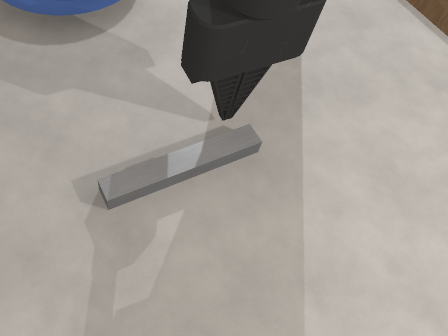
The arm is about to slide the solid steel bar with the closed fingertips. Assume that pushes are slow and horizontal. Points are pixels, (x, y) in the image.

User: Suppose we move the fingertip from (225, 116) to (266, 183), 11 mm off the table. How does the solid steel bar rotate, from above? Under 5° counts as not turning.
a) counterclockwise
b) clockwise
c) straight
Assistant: b
